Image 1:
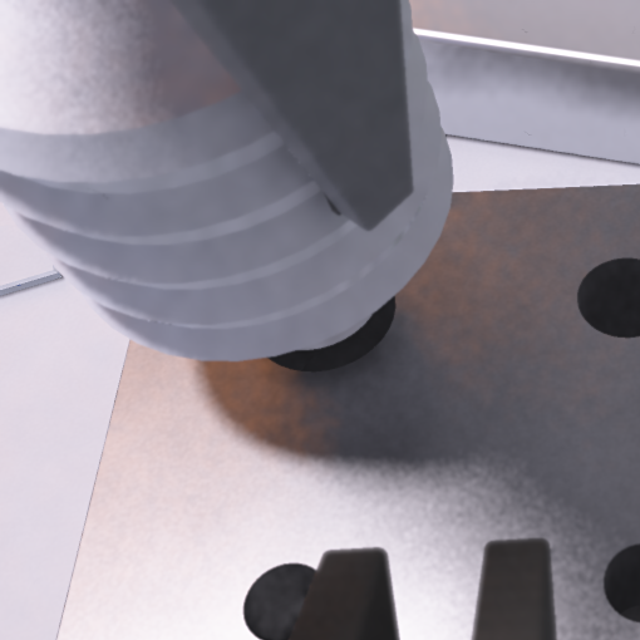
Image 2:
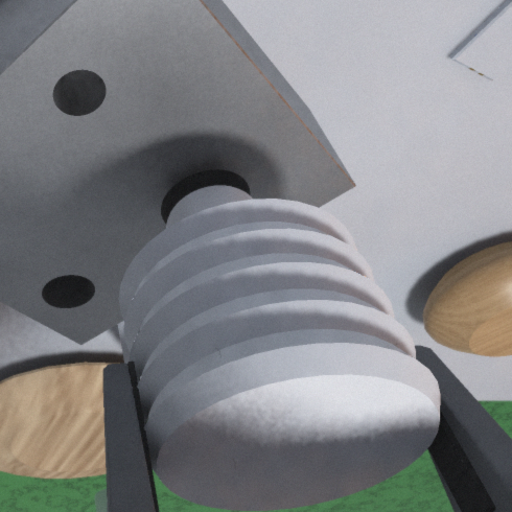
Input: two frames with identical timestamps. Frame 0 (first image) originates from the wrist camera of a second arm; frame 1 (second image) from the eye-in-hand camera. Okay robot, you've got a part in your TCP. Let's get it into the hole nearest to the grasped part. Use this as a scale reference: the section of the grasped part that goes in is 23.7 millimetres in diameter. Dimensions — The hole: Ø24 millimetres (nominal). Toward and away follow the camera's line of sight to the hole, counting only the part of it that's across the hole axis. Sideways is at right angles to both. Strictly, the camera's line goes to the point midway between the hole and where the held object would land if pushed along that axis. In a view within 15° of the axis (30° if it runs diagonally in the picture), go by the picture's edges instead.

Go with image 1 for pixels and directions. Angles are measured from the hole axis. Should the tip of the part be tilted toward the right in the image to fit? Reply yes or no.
no
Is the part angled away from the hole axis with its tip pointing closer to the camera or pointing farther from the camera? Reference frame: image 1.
Farther
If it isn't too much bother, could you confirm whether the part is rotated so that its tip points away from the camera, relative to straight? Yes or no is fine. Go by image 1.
Yes
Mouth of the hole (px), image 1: (323, 311)
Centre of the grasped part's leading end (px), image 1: (313, 289)
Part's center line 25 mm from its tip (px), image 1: (261, 193)
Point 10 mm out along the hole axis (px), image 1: (307, 274)
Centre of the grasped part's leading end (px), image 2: (210, 219)
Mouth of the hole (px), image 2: (205, 203)
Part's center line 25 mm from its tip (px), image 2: (234, 289)
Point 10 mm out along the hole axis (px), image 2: (214, 230)
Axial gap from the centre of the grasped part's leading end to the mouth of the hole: 6.1 mm
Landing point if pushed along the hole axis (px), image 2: (205, 203)
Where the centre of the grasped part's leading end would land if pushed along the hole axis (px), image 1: (323, 311)
